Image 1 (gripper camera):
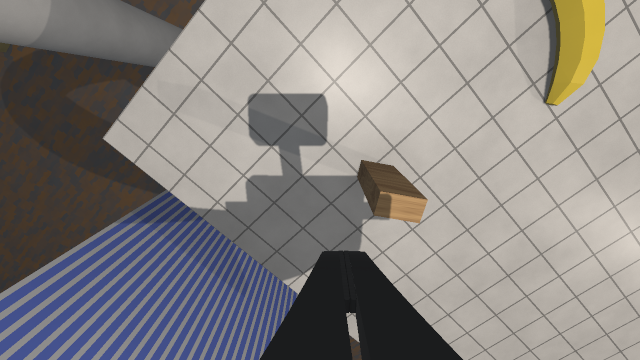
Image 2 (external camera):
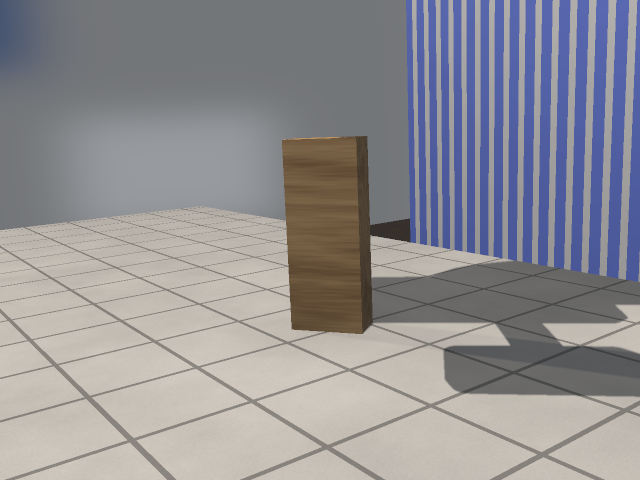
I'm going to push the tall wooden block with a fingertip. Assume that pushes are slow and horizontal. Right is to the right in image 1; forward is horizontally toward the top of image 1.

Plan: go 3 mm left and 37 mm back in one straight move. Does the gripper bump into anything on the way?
No.

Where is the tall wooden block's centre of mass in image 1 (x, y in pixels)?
(385, 186)
